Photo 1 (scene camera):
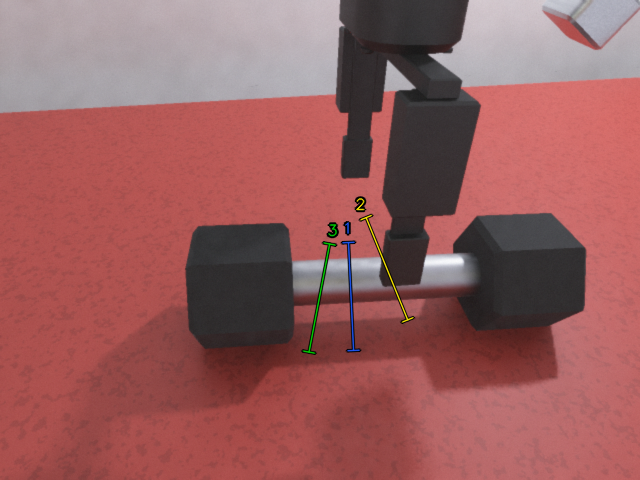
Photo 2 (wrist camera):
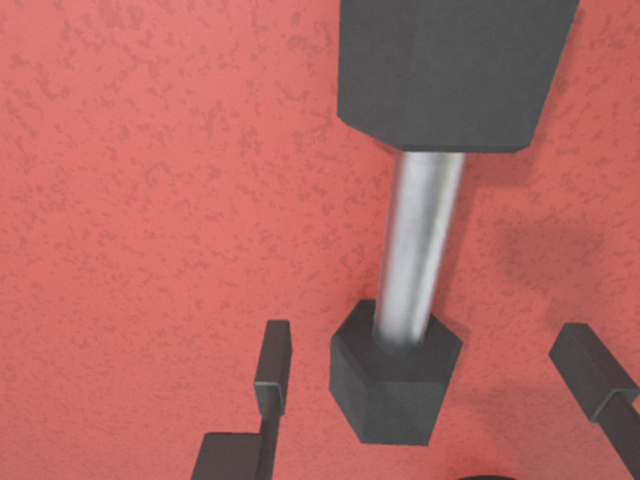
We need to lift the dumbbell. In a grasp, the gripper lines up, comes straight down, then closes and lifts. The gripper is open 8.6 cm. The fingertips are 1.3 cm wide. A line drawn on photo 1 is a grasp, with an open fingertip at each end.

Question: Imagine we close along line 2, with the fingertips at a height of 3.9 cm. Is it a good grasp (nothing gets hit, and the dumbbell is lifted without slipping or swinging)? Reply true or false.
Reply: false
